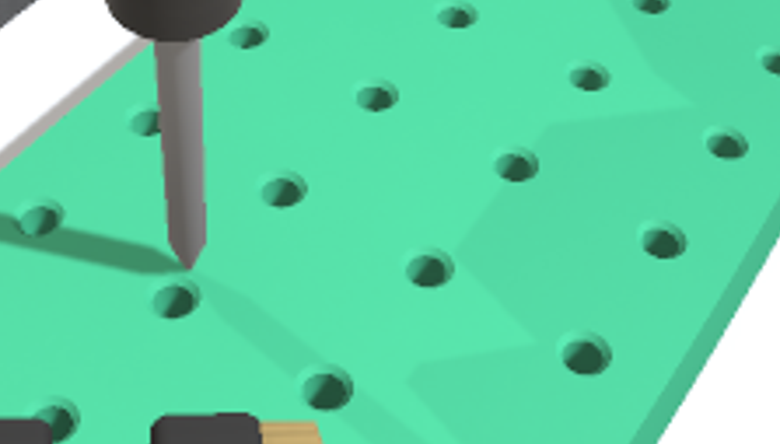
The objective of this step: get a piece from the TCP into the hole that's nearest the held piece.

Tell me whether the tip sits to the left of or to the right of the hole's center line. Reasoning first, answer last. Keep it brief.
Tip at (188, 268), hole at (172, 296)
Gap along the axis ≈ 0.2 mm
Pushed straight in, it lands at (189, 270)
Its miss has a component of 18.4 px right
Scale that way ≈ 10.05 px/mm
Offset = 18.4 / 10.05 = 1.8 mm
Answer: Right
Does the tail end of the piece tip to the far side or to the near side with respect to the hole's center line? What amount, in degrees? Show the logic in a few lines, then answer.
Tip at (188, 268)
30 mm back along its center line: (178, 76)
If it were straight, that would be at (172, 40)
The difference has a component of 34.2 px to the near side
At about 7.92 px/mm, that's 34.2 / 7.92 = 4.3 mm
Its tail end leans asin(4.3 / 30) = 8° that way, so its tip points to the far side
Answer: 8° to the near side
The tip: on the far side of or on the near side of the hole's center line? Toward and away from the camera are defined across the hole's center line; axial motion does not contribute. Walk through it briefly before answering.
Tip at (188, 268), hole at (172, 296)
Gap along the axis ≈ 0.2 mm
Pushed straight in, it lands at (189, 270)
Its miss has a component of 25.4 px to the far side
Scale that way ≈ 7.78 px/mm
Offset = 25.4 / 7.78 = 3.3 mm
Answer: Far side
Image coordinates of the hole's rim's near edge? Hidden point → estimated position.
(173, 313)
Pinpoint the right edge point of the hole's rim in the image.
(193, 295)
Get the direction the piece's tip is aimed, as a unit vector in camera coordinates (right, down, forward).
[0.02, 0.51, 0.86]
